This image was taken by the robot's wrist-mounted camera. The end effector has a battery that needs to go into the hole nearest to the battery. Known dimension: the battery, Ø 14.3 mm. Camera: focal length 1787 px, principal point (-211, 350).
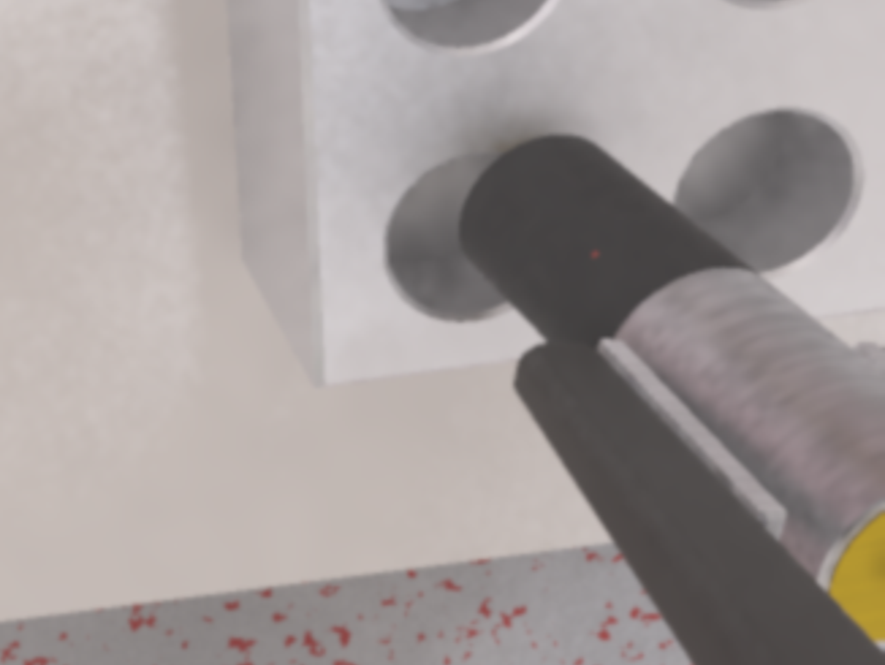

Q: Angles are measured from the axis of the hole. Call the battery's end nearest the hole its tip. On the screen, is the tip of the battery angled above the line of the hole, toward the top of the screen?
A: Yes
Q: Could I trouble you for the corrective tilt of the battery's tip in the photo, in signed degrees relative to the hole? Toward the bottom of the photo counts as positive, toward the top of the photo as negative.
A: +6.0°
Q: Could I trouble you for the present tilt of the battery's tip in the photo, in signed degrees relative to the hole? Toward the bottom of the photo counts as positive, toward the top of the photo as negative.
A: -6.0°
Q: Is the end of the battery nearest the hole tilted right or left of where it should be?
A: left
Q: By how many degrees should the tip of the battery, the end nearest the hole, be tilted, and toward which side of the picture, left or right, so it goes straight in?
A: 8.9° to the right
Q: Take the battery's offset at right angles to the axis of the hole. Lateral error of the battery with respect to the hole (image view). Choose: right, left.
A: Right
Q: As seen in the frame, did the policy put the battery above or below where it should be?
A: Above
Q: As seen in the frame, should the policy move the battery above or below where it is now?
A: Below
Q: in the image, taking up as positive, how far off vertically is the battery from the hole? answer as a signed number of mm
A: +4.0 mm
